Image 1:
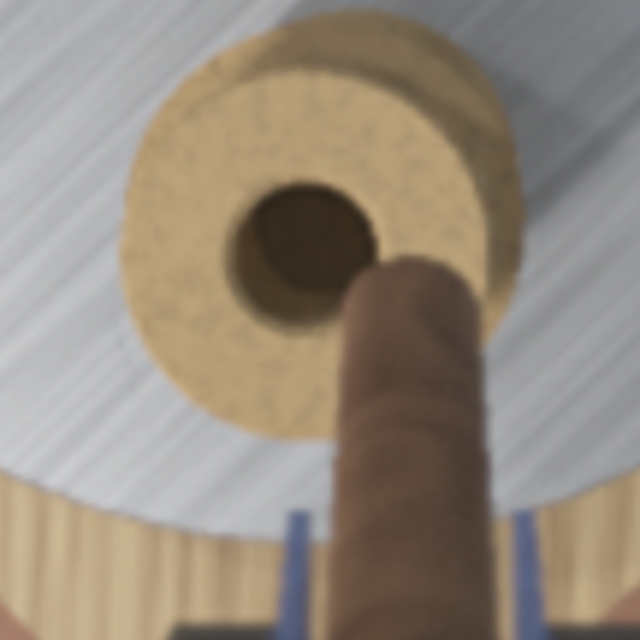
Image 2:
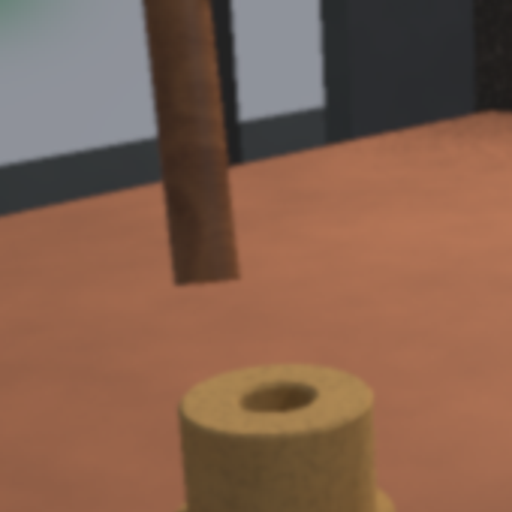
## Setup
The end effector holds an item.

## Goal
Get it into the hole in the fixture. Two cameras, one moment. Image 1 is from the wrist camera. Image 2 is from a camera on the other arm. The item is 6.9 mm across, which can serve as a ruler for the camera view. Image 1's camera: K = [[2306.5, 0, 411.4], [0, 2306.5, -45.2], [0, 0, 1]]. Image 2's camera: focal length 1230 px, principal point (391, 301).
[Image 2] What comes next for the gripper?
Swing the item's tail end 3 deg right and 18 deg to the near side, pivoting on its tip. Move the item 6.3 mm right and 1.1 mm to the near side. Then guide it straight in.
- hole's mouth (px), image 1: (305, 255)
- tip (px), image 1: (412, 318)
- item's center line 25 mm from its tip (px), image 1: (412, 610)
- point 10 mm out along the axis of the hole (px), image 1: (290, 281)
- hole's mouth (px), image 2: (275, 396)
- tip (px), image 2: (207, 282)
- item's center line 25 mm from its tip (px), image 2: (180, 44)
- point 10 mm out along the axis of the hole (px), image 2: (270, 307)
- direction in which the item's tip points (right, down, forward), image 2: [0.11, 0.99, 0.00]
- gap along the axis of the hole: 12.9 mm
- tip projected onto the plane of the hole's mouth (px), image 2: (216, 397)
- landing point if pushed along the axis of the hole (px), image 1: (419, 281)
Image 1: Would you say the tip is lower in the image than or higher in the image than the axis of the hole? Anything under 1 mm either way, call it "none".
lower
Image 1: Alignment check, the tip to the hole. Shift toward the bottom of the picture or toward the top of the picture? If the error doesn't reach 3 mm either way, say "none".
none
